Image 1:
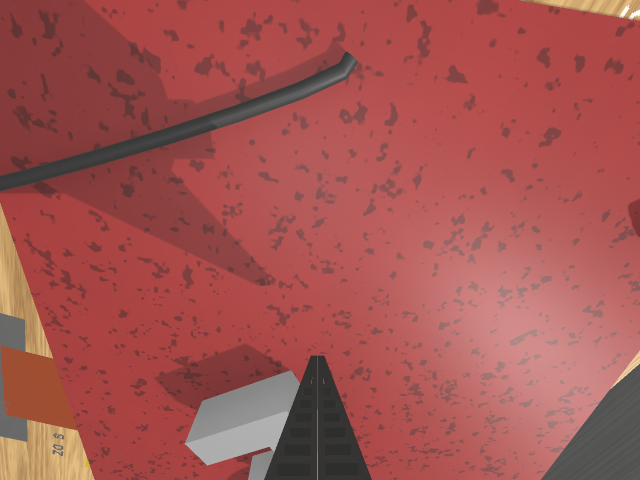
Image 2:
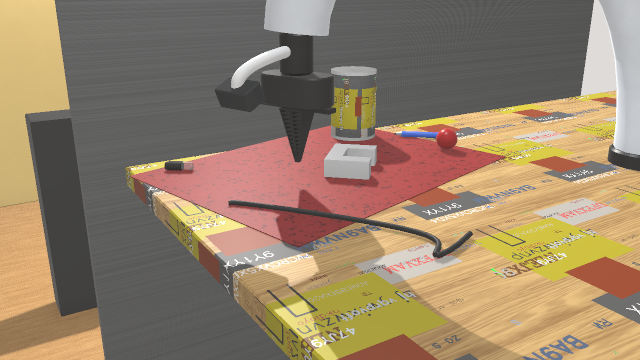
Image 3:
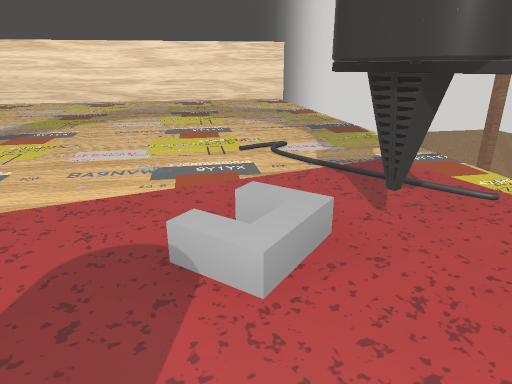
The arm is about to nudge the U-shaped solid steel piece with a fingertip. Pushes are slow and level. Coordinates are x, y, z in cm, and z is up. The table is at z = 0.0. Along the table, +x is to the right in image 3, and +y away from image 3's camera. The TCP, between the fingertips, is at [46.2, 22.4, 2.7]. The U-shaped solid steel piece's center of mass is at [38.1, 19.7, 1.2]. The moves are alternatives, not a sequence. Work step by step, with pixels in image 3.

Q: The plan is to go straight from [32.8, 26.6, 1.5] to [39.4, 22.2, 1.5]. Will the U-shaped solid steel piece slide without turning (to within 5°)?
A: Center of mass: [264, 229]
Path: [191, 185] to [284, 207]
Looking along the push, its line passes 2.9 cm left of the center of mass.
Pushing on the left turns it clockwise.
Answer: No

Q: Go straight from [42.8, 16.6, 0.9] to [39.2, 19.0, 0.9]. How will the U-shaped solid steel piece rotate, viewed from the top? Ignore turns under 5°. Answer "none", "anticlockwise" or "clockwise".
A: Center of mass: [264, 229]
Path: [362, 261] to [284, 239]
The line of the push goes through the center of mass.
That leaves almost no lever to turn it.
Answer: none

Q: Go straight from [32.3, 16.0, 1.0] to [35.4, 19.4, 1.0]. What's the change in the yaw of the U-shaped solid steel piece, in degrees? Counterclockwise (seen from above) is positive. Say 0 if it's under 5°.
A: Center of mass: [264, 229]
Path: [144, 267] to [216, 234]
Looking along the push, its line passes 1.8 cm left of the center of mass.
Pushing on the left turns it clockwise.
Answer: -16

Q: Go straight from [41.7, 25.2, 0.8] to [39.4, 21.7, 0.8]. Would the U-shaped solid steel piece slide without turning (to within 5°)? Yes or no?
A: Center of mass: [264, 229]
Path: [312, 201] to [284, 221]
The line of the push goes through the center of mass.
That leaves almost no lever to turn it.
Answer: Yes
